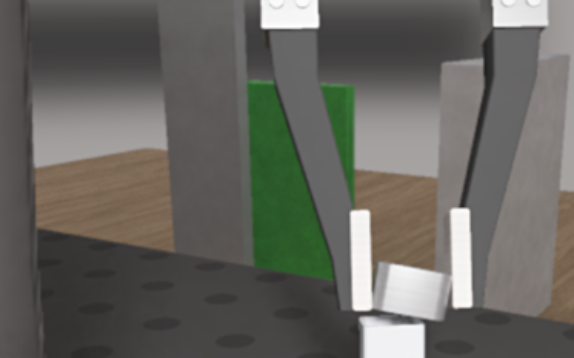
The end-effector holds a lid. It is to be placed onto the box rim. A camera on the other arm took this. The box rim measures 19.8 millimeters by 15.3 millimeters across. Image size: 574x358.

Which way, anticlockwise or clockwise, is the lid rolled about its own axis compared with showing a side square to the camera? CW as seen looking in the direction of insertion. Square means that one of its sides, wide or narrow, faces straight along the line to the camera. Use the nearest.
Anticlockwise
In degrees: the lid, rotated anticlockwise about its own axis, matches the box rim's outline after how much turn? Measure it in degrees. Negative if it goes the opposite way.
5
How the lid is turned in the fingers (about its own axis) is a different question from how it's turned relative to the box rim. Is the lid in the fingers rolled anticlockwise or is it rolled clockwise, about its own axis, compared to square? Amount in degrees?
Clockwise, 2 deg
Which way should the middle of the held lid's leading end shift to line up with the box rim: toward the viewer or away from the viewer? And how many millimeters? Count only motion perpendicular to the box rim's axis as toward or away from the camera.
Can't tell exactly from this view: probably between 1.0 mm toward and 9.0 mm away. A closer look or another angle would help.
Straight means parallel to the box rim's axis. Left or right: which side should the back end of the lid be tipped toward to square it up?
Left
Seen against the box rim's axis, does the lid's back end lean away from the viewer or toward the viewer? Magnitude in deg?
Away, 8 deg
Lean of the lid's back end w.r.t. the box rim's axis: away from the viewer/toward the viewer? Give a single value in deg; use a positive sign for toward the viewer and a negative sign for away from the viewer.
-8
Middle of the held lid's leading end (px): (405, 312)
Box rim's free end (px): (391, 320)
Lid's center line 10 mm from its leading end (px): (411, 282)
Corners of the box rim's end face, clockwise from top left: (358, 316), (416, 314), (425, 325), (364, 327)
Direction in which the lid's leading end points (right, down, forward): [-0.18, 0.98, 0.08]
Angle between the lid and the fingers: 13 deg
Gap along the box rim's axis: 4.1 mm
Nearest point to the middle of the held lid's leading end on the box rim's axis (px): (391, 308)
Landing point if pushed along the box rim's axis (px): (405, 325)
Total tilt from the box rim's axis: 13 deg
